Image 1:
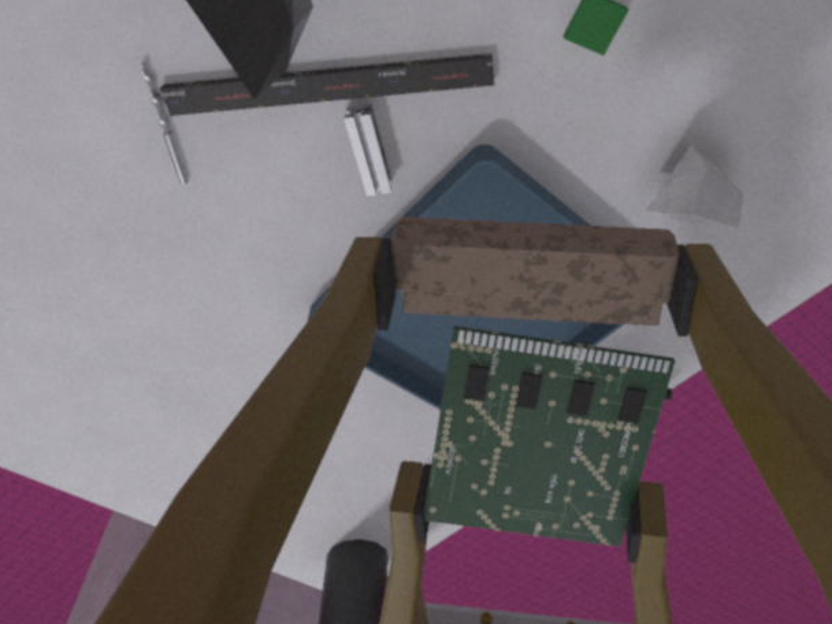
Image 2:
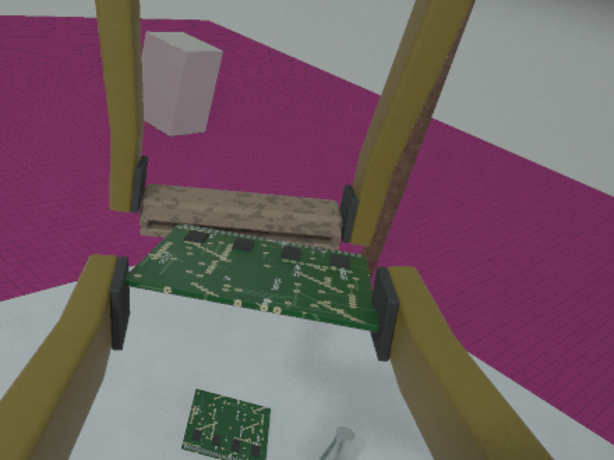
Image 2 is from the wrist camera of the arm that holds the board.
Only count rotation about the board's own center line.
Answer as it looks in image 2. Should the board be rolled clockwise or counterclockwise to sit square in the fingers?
Counterclockwise
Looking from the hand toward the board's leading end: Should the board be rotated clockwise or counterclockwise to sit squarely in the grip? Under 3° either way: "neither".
Counterclockwise
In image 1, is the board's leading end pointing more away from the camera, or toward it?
Toward
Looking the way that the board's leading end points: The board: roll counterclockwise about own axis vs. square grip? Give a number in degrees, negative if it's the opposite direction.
-5.8
